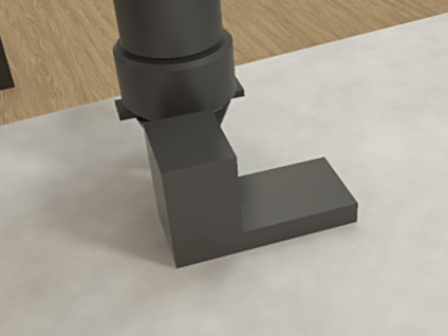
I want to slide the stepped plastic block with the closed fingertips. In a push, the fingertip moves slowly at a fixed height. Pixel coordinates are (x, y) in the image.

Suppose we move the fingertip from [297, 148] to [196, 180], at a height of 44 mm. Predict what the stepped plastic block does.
It slides along with almost no turn.
